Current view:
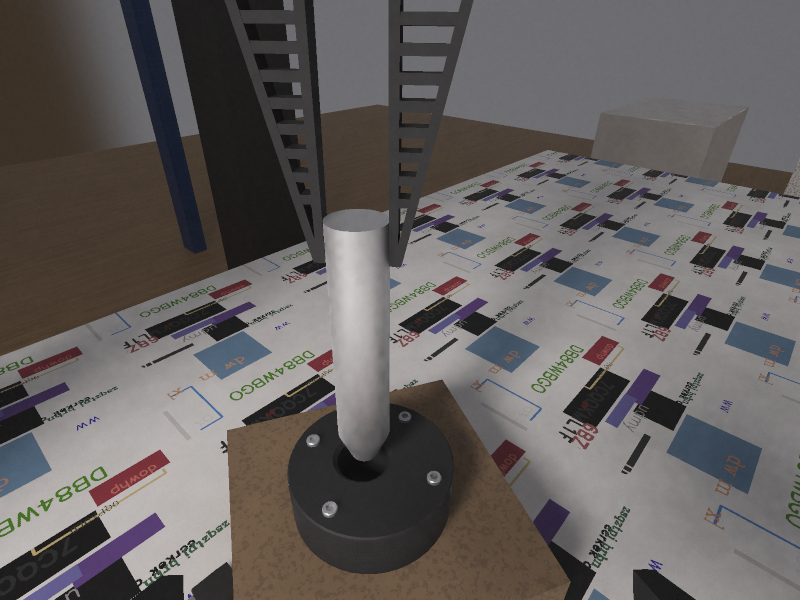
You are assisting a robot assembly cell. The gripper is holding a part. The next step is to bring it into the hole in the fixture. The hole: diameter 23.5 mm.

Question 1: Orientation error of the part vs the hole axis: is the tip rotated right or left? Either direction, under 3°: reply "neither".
neither
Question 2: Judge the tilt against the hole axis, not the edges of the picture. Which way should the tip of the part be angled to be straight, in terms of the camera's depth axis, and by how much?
Away from the camera, 2°
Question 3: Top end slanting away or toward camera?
away
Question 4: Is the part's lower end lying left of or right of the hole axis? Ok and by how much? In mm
1.0 mm right
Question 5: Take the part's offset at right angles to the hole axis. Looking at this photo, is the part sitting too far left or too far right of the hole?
It's sitting too far right.
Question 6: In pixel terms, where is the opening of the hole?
x=362, y=456
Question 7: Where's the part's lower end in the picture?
x=364, y=450
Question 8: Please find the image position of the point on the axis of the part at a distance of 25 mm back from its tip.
x=363, y=409
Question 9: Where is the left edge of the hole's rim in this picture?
x=337, y=458
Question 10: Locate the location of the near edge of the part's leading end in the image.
x=365, y=461
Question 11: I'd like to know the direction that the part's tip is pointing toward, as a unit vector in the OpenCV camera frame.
[-0.01, 0.87, 0.49]
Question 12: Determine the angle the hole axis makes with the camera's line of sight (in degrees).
40
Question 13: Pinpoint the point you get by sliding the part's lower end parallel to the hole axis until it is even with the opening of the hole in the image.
x=365, y=456
